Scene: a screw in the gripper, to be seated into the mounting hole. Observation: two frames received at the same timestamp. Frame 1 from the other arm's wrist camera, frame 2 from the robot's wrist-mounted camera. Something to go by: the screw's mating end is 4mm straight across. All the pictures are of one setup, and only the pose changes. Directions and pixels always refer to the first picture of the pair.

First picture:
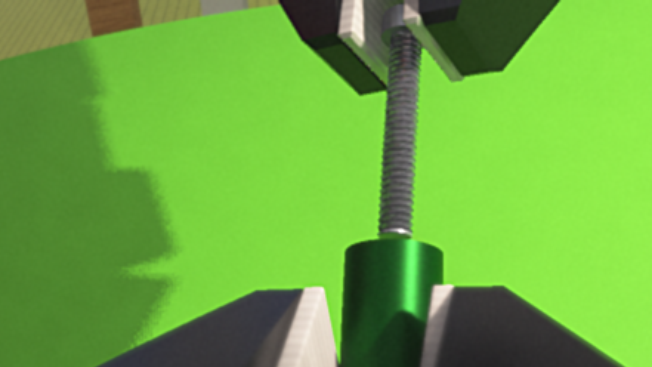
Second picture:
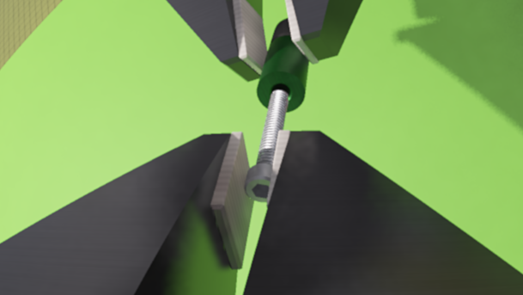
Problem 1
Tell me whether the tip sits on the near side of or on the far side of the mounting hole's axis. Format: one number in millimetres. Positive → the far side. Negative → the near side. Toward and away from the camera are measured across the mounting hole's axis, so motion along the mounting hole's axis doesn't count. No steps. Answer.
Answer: 0.0

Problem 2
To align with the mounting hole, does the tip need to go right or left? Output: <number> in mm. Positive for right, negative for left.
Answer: 0.0
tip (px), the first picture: (394, 237)
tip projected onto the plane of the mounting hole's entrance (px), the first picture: (394, 254)

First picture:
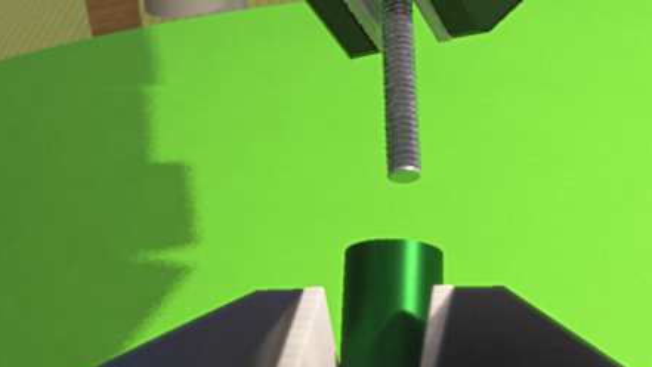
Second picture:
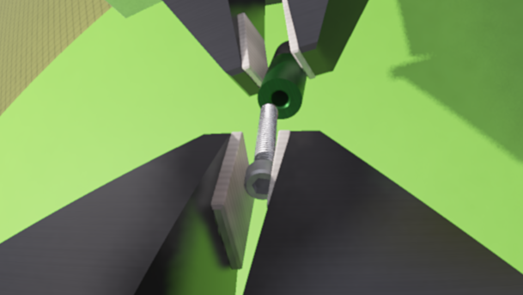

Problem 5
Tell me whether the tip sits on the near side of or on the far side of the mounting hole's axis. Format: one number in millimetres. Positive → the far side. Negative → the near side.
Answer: -1.4

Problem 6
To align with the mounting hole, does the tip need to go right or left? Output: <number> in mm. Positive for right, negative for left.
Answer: -0.7
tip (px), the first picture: (404, 176)
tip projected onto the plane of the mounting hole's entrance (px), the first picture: (401, 250)
